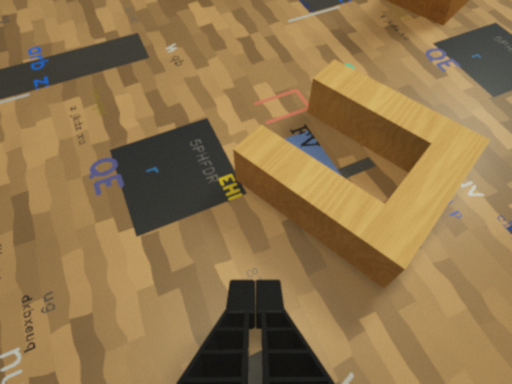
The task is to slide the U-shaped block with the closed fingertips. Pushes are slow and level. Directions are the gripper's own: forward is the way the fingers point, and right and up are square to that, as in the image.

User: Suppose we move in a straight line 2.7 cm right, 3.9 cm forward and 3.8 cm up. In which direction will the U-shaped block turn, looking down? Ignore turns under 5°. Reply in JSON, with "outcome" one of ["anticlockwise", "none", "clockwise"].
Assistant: {"outcome": "clockwise"}

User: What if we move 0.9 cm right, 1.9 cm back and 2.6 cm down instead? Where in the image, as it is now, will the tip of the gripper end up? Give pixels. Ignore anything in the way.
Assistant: (278, 370)

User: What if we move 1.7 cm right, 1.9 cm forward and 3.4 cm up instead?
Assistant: (291, 199)

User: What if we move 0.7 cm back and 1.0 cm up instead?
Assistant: (255, 272)
